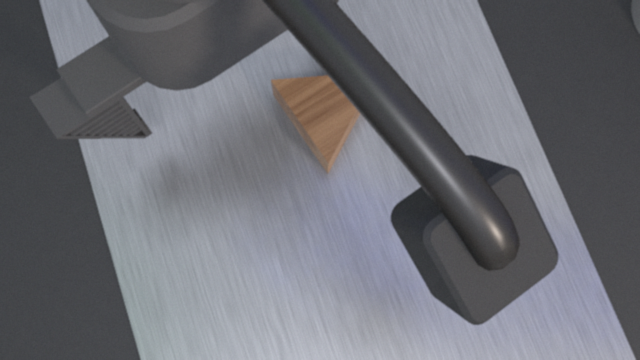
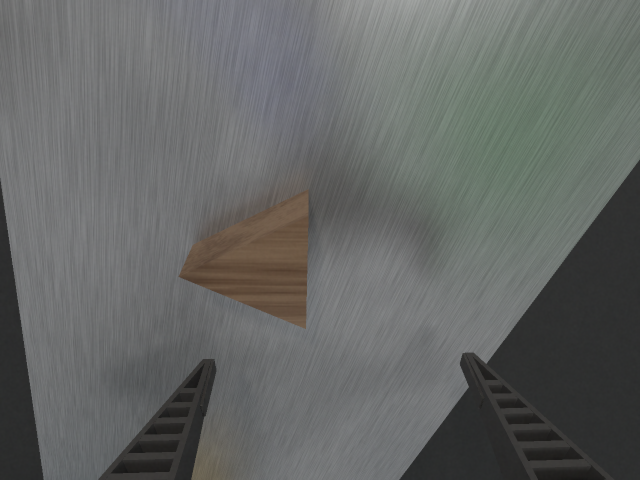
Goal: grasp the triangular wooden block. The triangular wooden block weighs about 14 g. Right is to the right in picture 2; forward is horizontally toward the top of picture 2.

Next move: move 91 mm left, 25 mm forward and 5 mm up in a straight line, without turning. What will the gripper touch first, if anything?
Nothing
